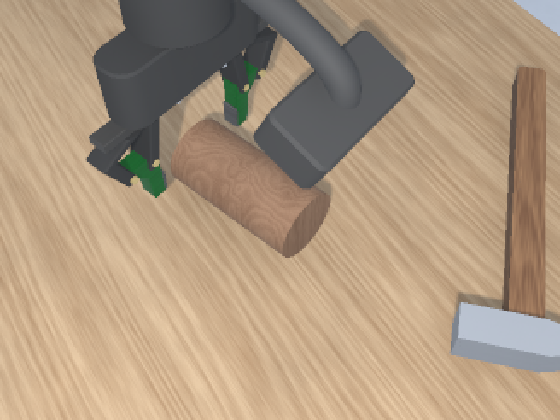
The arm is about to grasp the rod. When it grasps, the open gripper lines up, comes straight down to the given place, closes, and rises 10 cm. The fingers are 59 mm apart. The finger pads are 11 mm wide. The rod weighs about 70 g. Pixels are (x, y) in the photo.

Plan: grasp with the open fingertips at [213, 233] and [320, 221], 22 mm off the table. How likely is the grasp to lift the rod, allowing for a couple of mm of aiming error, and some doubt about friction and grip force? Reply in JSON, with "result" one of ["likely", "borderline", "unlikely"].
{"result": "unlikely"}
